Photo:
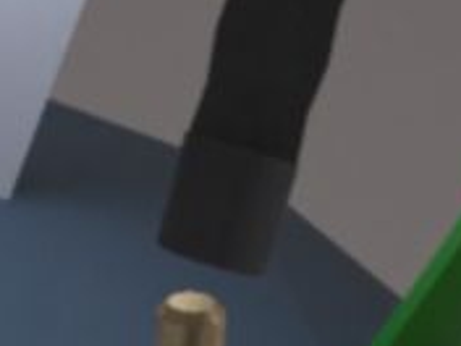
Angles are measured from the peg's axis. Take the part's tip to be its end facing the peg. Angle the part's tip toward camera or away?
away

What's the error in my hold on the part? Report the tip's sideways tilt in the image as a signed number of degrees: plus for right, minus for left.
-12.7°

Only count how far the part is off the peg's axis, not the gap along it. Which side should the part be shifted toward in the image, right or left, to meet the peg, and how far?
Left, 1.9 mm

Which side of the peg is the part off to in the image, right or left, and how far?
Right, 1.9 mm

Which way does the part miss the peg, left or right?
right
